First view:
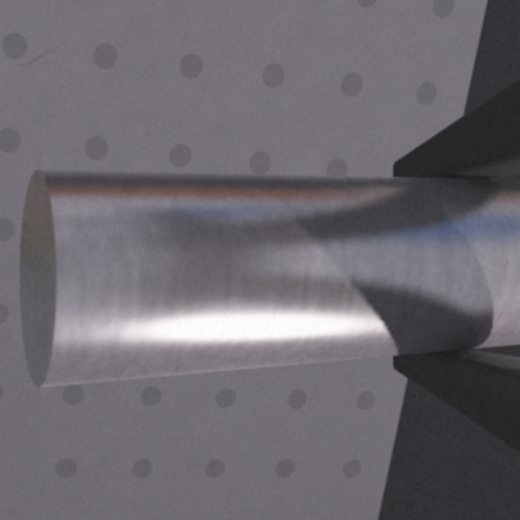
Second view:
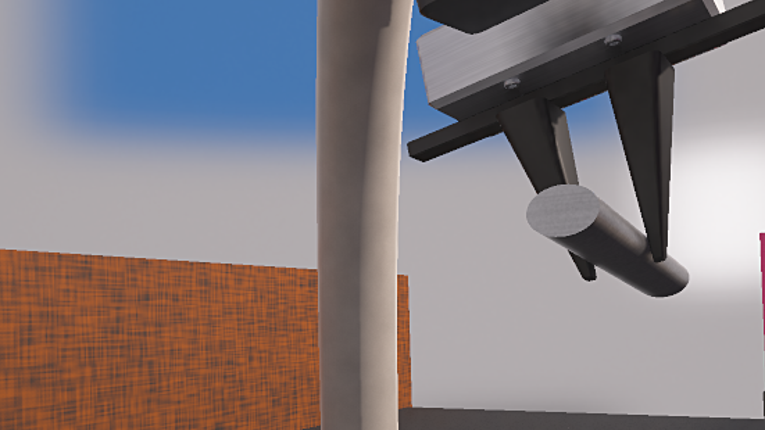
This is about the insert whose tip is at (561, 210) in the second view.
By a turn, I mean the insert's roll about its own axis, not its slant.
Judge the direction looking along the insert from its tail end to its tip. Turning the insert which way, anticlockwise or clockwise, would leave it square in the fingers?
clockwise
